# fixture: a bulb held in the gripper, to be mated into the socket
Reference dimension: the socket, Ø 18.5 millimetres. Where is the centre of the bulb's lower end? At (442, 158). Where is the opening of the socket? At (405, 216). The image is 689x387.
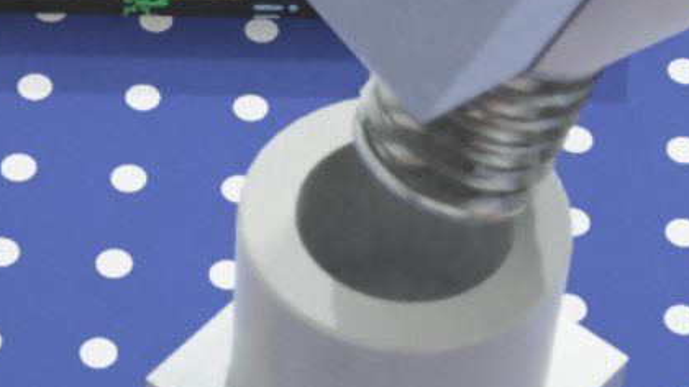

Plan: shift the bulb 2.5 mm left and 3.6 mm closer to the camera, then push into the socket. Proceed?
Not yet. Swing the bulb's rear end 15.8° left and 10.4° closer to the camera, pivoting on its bottom. Then make that move, and guide it straight in.

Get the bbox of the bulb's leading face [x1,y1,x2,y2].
[355, 95, 528, 223]

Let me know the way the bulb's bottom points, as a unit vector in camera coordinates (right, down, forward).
[-0.33, 0.71, 0.62]

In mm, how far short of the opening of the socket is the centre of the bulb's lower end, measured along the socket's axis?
3.6 mm

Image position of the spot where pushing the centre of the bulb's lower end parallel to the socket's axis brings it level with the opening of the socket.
(439, 186)
